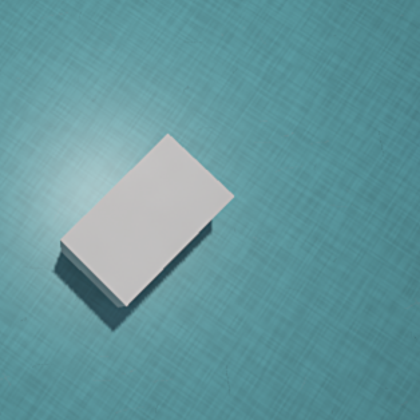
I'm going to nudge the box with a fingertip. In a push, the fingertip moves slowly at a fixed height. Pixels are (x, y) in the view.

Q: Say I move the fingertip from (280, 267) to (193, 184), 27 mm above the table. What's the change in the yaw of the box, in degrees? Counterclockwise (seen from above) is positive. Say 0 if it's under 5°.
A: 29
